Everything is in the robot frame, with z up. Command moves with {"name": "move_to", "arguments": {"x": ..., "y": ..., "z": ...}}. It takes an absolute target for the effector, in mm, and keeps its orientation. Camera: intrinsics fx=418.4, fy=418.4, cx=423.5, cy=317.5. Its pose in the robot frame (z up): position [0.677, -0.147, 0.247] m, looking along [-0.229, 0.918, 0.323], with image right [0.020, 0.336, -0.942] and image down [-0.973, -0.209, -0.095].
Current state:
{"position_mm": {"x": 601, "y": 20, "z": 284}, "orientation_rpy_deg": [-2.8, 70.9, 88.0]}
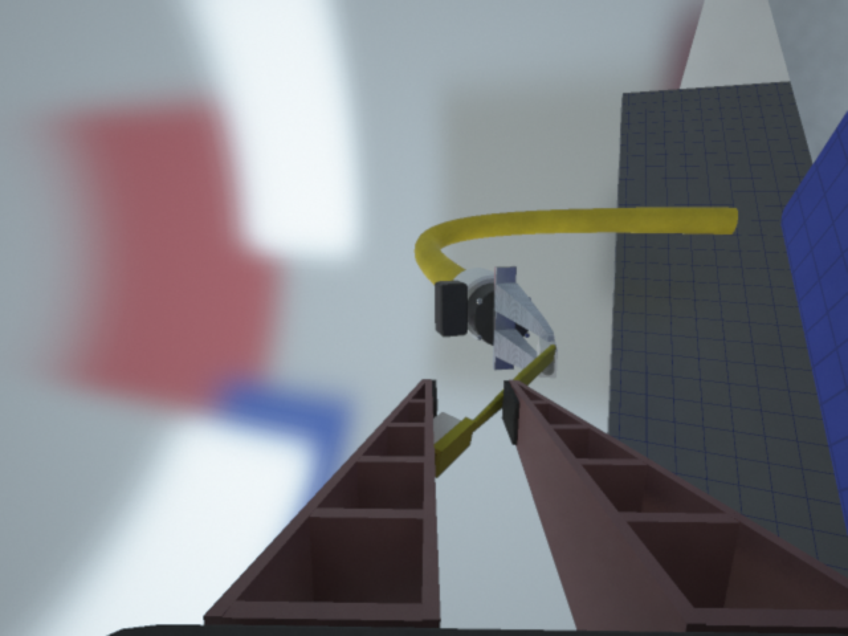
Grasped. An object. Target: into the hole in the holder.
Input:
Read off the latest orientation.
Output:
[-2.8, 70.9, 88.0]
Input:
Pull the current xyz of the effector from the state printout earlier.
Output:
{"x": 601, "y": 20, "z": 284}
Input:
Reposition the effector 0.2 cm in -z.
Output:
{"name": "move_to", "arguments": {"x": 601, "y": 20, "z": 282}}
